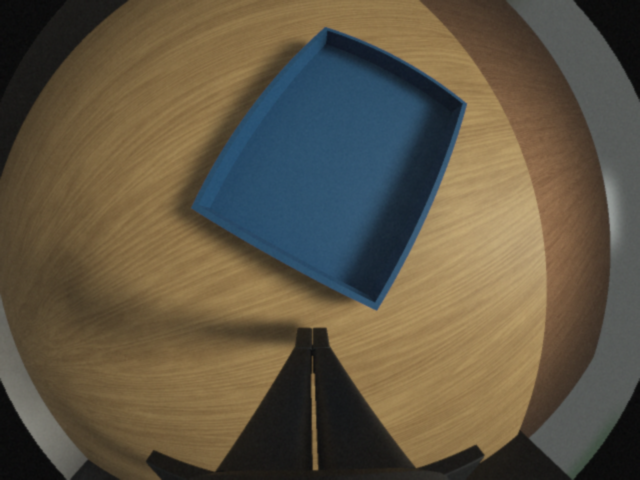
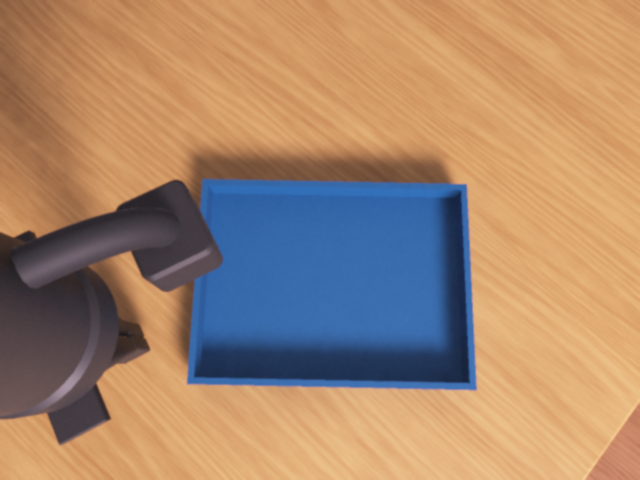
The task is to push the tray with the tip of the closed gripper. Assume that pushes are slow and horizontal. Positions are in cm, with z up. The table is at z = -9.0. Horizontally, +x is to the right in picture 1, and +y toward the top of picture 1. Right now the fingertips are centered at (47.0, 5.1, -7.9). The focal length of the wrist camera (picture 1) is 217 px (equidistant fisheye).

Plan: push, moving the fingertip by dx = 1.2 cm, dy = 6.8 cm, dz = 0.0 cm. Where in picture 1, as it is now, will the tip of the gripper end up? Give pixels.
(332, 233)

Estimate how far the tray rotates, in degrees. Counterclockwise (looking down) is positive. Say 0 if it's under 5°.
0
